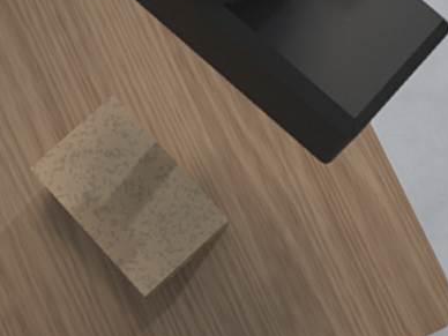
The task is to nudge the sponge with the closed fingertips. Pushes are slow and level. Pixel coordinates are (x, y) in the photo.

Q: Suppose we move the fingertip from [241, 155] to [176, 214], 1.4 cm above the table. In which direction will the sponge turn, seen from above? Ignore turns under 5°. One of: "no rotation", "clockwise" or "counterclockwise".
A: clockwise
